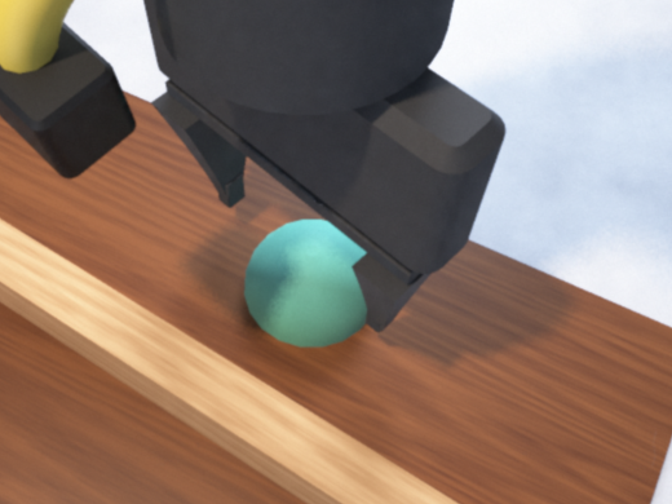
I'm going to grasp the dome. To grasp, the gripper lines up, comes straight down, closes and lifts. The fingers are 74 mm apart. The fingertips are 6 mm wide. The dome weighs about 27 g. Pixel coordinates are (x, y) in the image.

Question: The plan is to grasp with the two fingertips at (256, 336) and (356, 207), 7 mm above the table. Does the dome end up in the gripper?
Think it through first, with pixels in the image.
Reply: Way in: clear.
The fingers overlap it by 20 mm from their tips.
Width at the pads: 52 mm
Once gripped, the pads press on it about 15° from head-on.
Weight: about 27 g
Center of mass: (311, 273), 3 mm horizontally from the middle of where it's gripped
The pads can hold that.
Answer: Yes.
